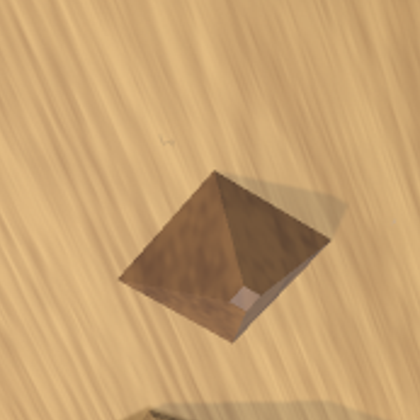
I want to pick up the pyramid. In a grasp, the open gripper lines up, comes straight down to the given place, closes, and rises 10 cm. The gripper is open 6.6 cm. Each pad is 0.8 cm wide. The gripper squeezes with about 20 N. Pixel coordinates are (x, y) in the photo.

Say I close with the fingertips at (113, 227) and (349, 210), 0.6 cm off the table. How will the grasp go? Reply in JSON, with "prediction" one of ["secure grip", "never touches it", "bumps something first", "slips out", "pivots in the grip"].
{"prediction": "slips out"}
